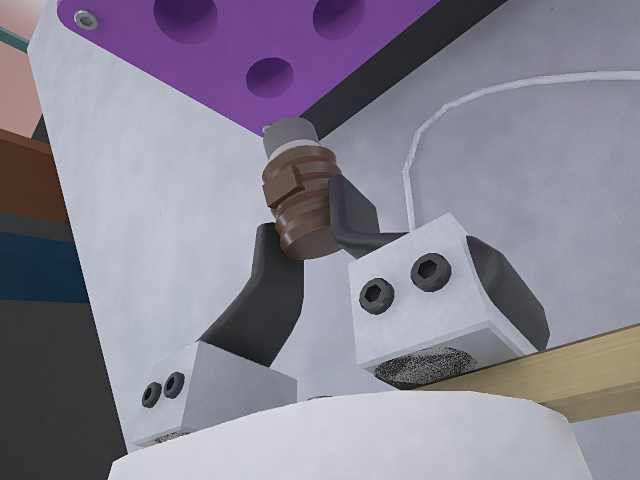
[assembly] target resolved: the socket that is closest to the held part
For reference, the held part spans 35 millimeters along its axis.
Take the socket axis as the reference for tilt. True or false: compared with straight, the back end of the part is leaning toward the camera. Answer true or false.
false
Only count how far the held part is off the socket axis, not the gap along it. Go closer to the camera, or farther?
Farther.
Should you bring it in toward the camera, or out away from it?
Out away from it
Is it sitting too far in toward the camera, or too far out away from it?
Too far in toward the camera
